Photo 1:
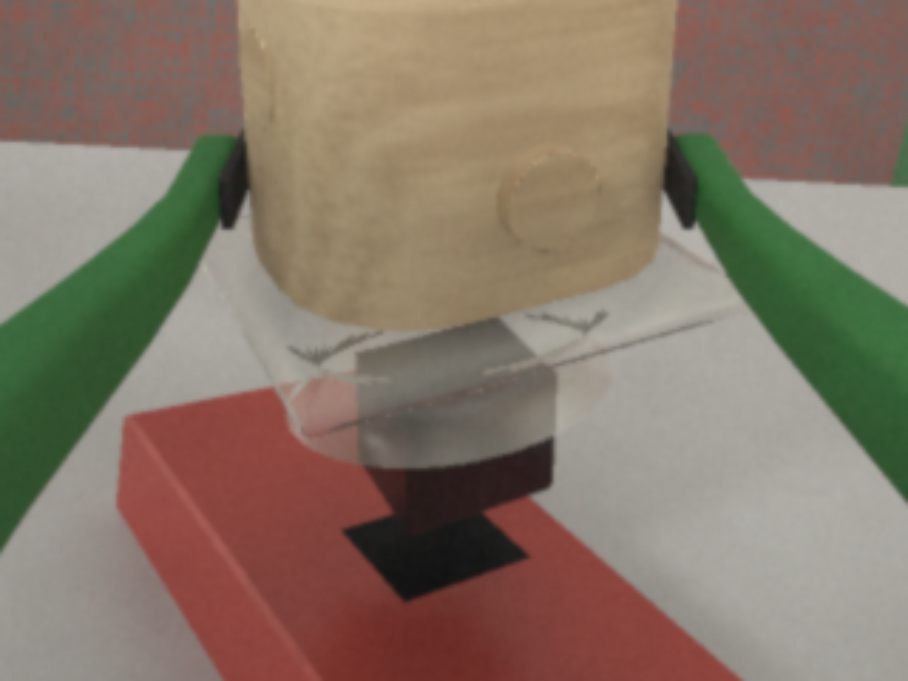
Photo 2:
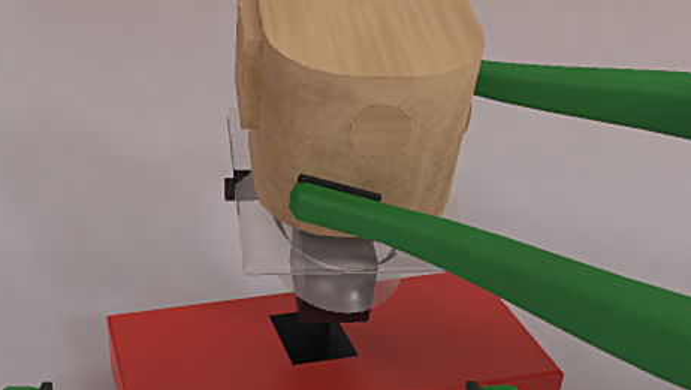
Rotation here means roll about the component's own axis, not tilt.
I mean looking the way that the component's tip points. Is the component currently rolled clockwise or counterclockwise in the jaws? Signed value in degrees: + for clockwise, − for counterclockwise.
-26
